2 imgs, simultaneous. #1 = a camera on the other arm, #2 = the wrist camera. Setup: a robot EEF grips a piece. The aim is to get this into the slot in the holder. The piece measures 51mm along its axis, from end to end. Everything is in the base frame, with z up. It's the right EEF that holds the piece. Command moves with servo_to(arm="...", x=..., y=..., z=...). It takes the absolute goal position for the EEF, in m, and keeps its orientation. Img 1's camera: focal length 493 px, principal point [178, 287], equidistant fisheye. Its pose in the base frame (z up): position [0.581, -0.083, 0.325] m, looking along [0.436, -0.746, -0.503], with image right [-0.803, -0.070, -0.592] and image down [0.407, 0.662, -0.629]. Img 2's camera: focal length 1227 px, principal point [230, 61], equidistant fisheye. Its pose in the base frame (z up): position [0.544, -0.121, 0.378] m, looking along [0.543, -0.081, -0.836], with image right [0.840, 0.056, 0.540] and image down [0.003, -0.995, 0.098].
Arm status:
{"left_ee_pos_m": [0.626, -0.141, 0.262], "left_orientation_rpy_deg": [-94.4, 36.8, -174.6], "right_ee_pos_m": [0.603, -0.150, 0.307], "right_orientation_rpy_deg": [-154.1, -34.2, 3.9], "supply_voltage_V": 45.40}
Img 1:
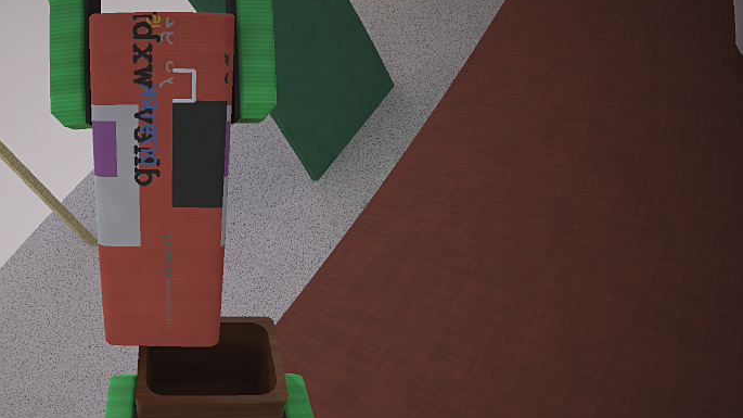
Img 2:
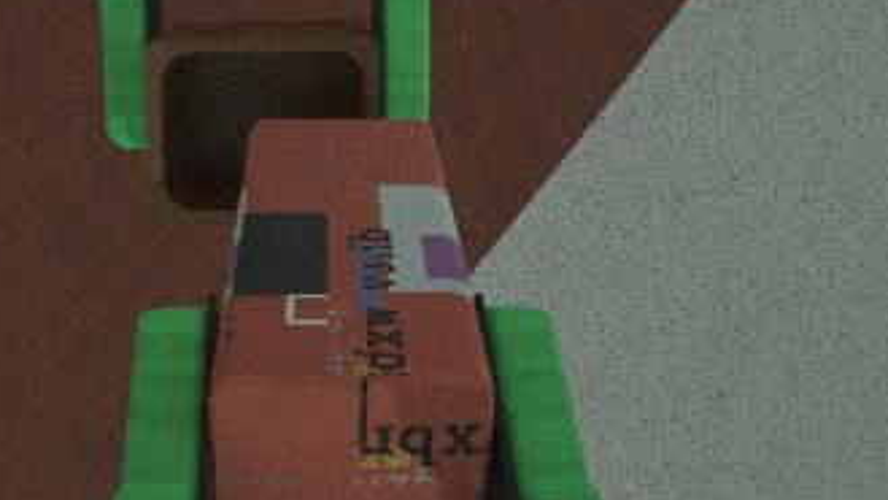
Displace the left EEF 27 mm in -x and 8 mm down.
servo_to(arm="left", x=0.599, y=-0.141, z=0.254)
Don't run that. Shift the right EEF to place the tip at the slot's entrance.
servo_to(arm="right", x=0.598, y=-0.146, z=0.299)
